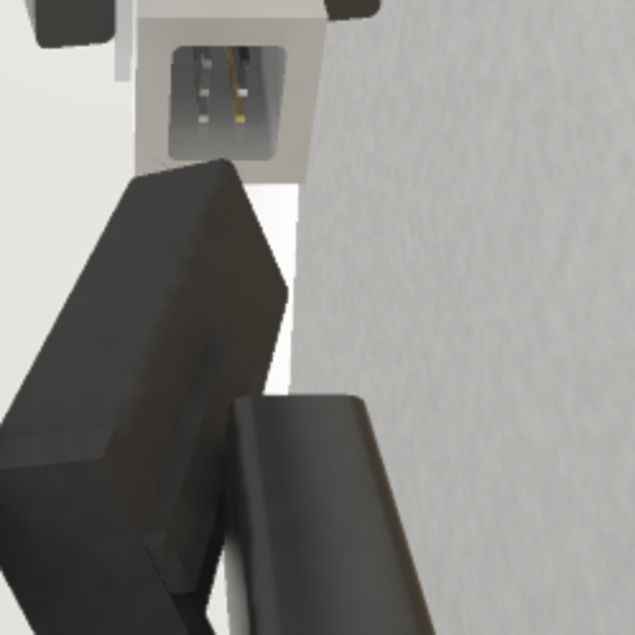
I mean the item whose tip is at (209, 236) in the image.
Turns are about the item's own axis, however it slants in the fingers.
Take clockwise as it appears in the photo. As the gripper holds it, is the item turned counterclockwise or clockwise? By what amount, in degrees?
counterclockwise, 25.0°
